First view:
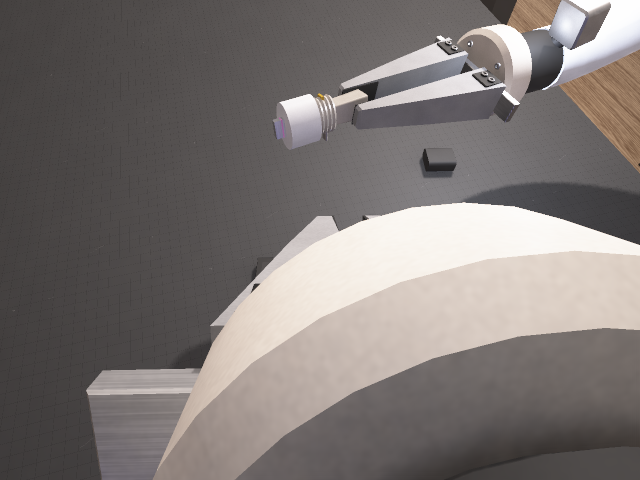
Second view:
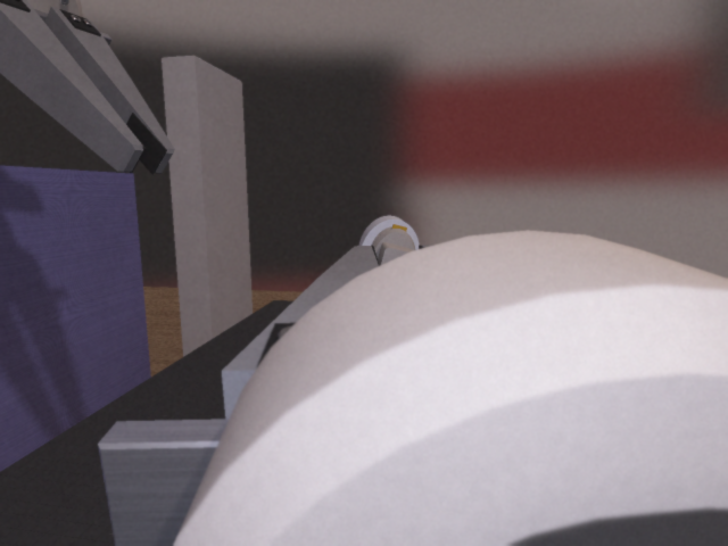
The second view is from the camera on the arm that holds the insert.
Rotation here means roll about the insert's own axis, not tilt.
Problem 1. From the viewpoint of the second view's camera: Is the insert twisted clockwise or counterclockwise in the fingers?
Clockwise
